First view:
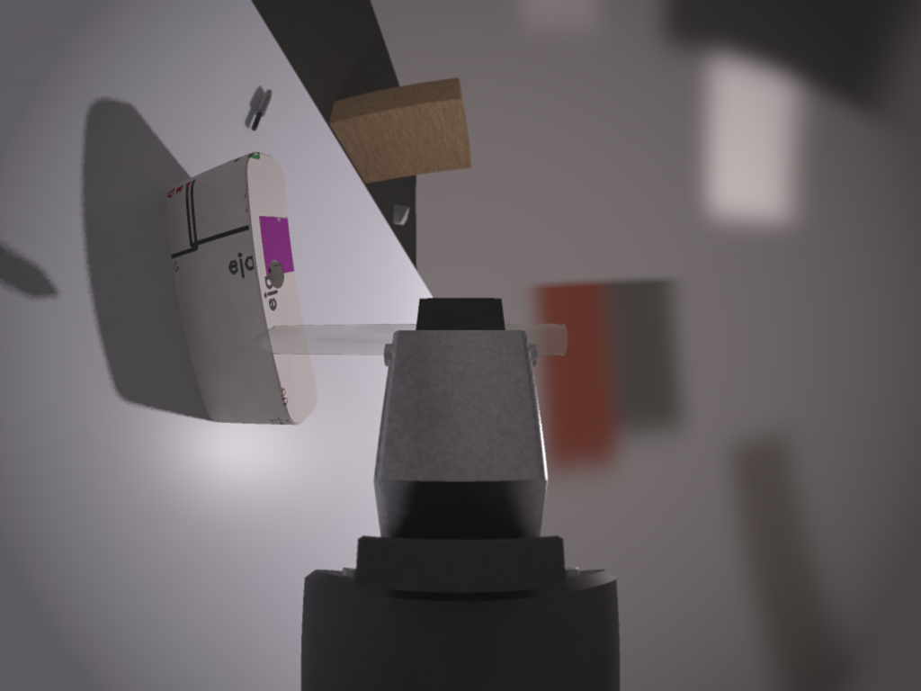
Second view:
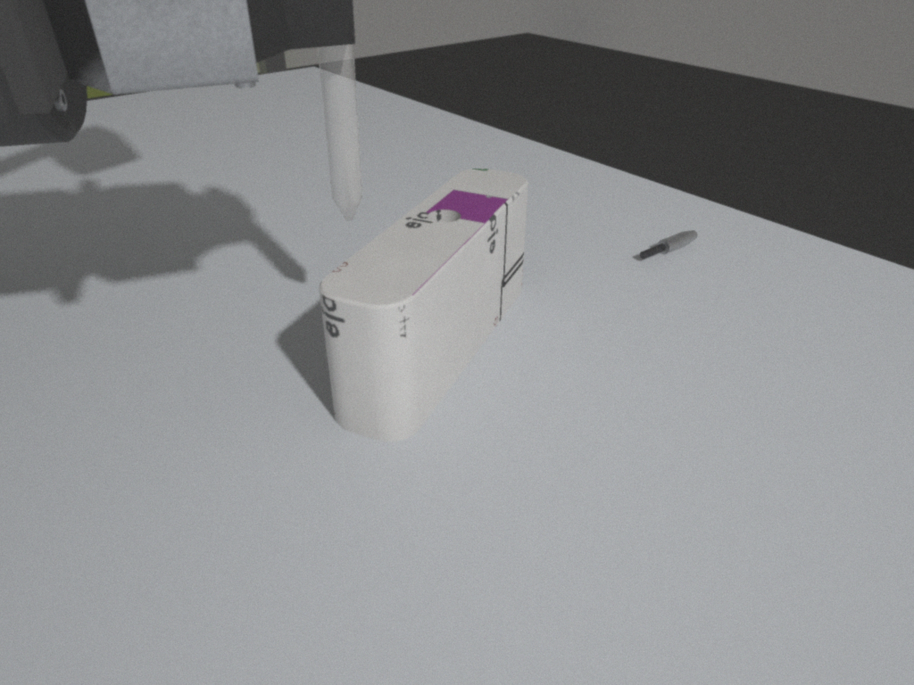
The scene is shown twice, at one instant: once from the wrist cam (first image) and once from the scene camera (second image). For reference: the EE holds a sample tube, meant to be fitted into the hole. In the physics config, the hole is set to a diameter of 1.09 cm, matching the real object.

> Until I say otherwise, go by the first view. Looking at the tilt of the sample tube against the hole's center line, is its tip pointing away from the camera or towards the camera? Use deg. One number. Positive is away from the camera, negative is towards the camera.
-5
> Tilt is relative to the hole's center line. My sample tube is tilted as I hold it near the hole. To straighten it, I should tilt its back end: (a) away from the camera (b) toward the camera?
b
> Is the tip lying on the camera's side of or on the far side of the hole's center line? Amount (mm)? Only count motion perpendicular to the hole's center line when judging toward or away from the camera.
21.4 mm to the camera's side
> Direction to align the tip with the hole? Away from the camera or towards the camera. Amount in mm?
21.4 mm away
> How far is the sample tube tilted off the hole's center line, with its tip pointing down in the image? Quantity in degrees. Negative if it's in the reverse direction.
-5
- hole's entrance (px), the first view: x=276, y=274
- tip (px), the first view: x=255, y=340
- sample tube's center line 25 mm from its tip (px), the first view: x=323, y=339
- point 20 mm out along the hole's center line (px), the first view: x=321, y=266
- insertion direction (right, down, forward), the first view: [-0.99, 0.07, 0.10]
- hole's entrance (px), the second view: x=444, y=215
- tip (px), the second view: x=349, y=219
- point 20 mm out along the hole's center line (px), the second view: x=443, y=154
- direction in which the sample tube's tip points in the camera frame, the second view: [-0.04, 0.76, 0.65]
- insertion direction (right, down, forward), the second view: [0.00, 0.83, 0.56]
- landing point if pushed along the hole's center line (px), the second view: x=349, y=226
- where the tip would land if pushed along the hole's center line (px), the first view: x=250, y=340
